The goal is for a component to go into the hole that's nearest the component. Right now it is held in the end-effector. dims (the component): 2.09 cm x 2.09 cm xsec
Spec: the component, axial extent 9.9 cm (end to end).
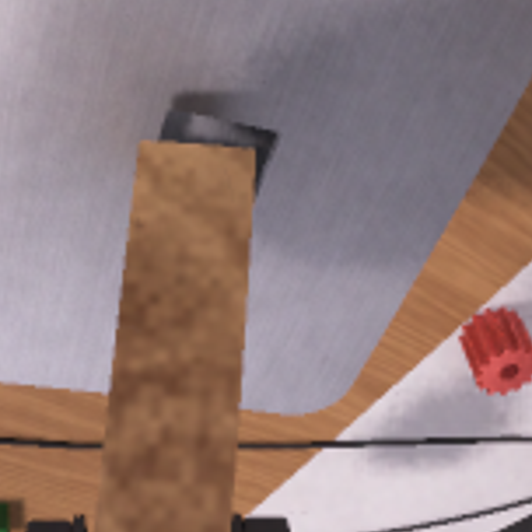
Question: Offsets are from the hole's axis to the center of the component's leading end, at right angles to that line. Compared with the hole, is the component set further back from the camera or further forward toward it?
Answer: Further forward
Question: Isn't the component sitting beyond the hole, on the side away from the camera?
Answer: No
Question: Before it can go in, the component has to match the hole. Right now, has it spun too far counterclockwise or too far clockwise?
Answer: counterclockwise
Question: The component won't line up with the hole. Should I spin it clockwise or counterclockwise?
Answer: Spin it 15° clockwise.
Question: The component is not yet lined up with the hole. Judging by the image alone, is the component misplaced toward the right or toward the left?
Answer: Toward the left
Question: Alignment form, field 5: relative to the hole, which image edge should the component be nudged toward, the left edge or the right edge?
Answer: Right edge
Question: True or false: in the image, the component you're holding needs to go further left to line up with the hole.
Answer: False
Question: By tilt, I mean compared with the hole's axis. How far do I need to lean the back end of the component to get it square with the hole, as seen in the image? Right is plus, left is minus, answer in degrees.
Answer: 14°
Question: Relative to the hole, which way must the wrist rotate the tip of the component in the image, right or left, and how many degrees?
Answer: Left, 14 degrees
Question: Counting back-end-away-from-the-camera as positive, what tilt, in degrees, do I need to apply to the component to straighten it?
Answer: -23 degrees
